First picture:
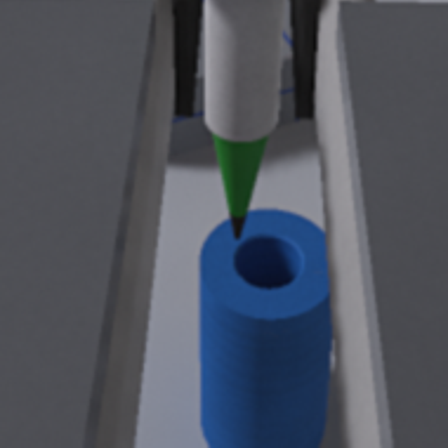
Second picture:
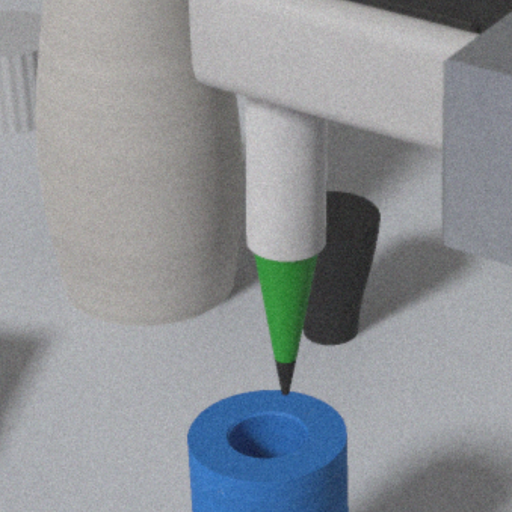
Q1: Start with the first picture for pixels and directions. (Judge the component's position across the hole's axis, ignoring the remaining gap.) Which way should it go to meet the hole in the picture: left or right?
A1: Right

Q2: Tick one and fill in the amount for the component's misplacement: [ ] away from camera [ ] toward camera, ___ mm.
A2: Toward camera, 7 mm

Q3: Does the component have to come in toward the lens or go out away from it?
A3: out

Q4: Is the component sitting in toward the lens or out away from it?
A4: in

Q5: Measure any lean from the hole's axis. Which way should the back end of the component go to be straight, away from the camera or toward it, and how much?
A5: Away from the camera, 2 degrees.
